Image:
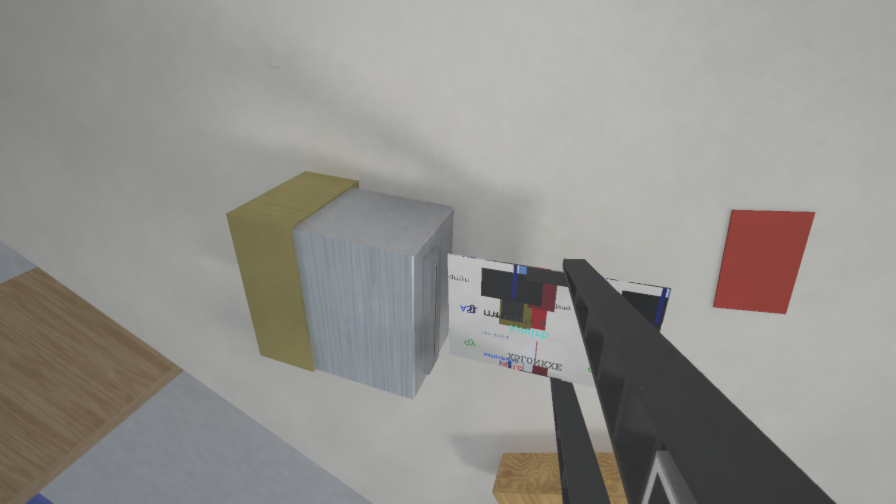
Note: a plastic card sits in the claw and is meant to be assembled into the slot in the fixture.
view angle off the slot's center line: 74.5 deg
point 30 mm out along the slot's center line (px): (497, 330)
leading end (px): (448, 307)
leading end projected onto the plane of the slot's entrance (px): (433, 303)
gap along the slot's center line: 7 mm

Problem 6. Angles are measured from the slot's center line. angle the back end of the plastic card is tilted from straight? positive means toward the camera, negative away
+2.7°

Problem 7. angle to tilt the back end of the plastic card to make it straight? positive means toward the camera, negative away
-2.7°
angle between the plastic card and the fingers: 73.2 deg
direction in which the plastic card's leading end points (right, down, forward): [-0.94, -0.14, 0.30]
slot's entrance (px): (435, 314)

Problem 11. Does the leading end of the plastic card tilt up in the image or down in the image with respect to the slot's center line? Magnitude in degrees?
2.9 deg down

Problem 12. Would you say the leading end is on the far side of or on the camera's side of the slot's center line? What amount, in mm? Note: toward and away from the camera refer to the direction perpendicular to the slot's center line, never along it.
8 mm to the camera's side

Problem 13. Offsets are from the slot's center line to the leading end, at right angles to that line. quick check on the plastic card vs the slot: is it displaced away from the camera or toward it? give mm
toward the camera, 8 mm
